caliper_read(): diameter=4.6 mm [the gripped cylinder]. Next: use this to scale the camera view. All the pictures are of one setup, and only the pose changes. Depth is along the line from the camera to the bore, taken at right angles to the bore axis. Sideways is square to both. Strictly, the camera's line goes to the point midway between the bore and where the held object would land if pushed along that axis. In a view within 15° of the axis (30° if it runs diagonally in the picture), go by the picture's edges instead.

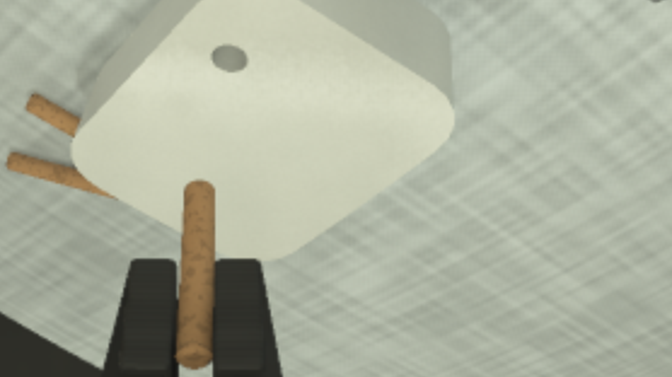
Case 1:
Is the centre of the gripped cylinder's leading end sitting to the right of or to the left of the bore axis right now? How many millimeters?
right, 0.3 mm

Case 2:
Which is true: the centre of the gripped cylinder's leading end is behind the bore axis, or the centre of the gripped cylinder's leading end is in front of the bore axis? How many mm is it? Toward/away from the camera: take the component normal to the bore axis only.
behind, 0.6 mm
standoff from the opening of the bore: 28.7 mm

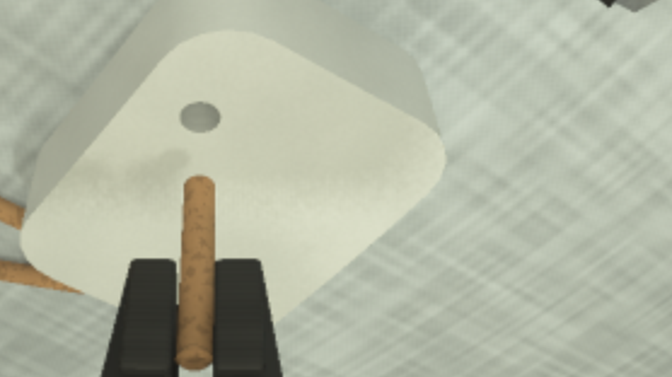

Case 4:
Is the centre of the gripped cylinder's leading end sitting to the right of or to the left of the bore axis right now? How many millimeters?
right, 0.1 mm

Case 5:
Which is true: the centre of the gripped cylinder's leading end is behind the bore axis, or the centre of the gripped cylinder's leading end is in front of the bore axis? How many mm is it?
behind, 4.2 mm
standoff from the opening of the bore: 10.4 mm

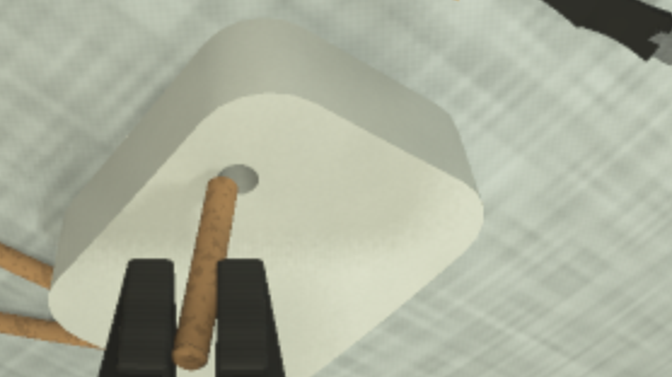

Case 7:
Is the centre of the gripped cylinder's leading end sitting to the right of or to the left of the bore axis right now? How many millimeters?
left, 2.2 mm

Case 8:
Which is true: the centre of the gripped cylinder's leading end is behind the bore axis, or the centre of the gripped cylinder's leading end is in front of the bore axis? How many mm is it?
in front, 1.4 mm
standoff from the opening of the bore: 2.6 mm

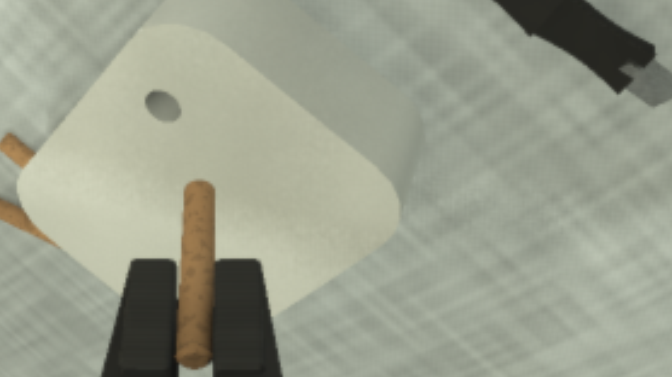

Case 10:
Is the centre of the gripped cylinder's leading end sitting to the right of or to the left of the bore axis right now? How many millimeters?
right, 12.0 mm
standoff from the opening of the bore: 12.5 mm

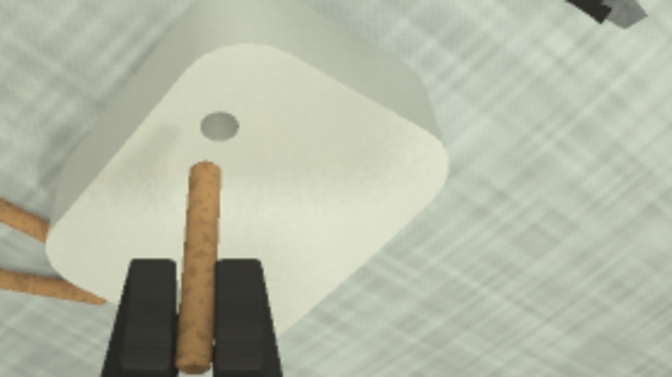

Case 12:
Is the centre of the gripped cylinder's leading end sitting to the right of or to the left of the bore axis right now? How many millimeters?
left, 2.1 mm

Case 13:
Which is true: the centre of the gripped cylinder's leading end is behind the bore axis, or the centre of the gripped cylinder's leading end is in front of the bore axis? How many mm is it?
in front, 6.2 mm
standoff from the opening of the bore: 17.7 mm

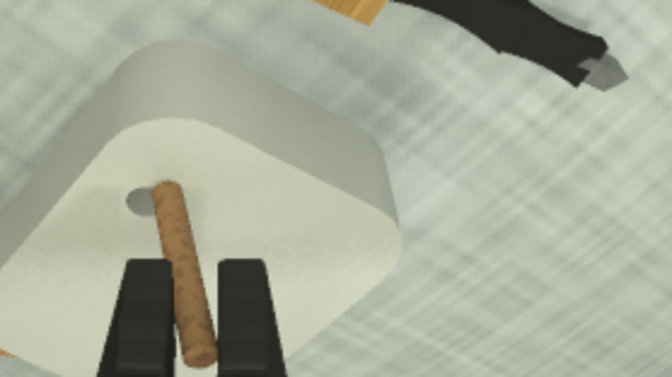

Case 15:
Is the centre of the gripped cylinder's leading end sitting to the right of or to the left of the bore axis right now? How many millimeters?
right, 2.7 mm

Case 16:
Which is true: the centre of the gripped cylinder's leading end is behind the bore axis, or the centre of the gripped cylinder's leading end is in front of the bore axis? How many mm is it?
in front, 3.4 mm
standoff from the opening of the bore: 0.5 mm

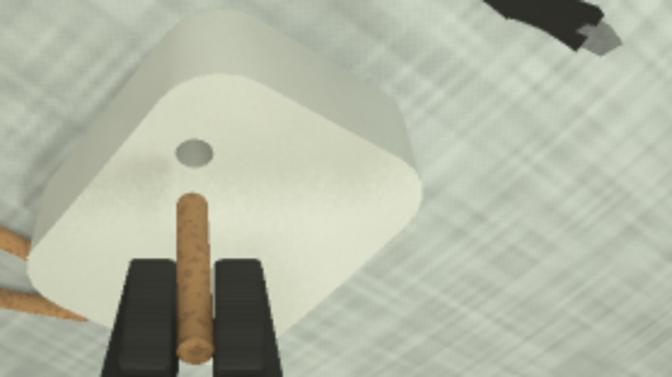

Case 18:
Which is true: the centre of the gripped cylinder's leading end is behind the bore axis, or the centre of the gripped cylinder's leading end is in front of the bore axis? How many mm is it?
in front, 4.3 mm
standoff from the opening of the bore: 16.8 mm
